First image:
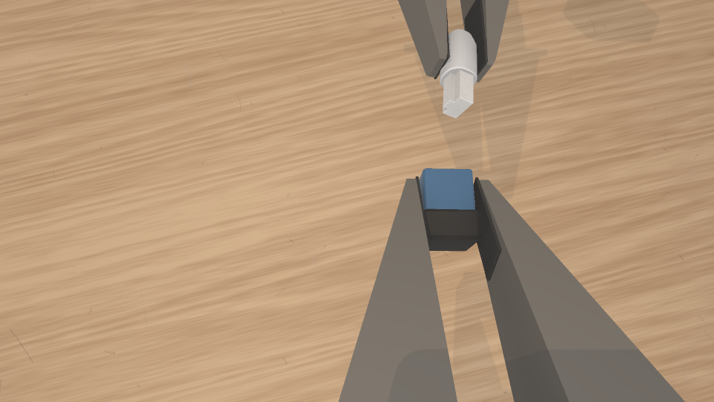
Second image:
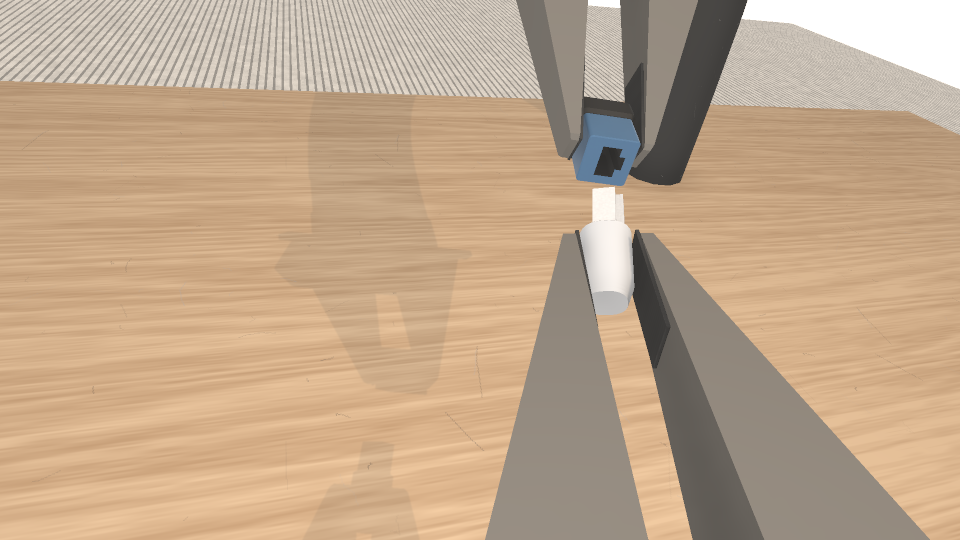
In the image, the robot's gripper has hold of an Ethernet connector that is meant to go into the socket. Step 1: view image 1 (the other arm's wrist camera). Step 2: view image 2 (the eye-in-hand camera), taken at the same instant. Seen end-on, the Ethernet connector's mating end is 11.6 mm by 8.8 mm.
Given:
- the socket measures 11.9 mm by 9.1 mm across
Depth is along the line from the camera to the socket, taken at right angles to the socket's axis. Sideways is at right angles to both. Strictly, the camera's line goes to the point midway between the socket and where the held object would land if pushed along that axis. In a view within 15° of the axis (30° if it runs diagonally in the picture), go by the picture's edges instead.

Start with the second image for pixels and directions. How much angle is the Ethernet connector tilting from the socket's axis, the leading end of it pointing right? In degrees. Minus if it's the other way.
9
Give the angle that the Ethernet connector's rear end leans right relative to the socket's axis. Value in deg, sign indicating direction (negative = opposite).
-9
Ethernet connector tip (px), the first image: (457, 108)
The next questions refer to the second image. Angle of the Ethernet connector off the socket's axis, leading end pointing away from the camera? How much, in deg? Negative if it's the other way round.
-4
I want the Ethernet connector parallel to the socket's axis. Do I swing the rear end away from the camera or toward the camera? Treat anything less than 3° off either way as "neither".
toward
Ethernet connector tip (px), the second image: (605, 201)
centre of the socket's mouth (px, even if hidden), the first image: (443, 177)
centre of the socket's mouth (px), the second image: (607, 162)
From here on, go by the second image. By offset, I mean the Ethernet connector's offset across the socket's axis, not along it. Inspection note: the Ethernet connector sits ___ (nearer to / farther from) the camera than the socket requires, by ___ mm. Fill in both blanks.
Nearer to, 6 mm
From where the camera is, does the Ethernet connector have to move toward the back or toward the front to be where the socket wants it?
back
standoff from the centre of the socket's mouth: 29 mm
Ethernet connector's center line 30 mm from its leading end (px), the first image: (458, 55)
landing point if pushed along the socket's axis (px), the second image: (592, 151)
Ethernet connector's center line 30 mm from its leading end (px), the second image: (606, 275)
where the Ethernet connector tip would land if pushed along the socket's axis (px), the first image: (462, 174)
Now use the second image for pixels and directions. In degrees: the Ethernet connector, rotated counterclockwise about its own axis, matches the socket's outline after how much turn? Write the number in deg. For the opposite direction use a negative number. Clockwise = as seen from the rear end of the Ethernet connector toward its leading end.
-23
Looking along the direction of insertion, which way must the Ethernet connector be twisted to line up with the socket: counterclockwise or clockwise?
clockwise
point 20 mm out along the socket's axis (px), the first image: (440, 132)
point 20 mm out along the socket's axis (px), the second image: (617, 195)
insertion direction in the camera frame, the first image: [-0.02, 0.95, -0.32]
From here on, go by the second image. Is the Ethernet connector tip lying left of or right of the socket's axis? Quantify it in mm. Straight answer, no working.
left, 4 mm
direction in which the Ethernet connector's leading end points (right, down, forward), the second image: [0.14, -0.77, 0.63]
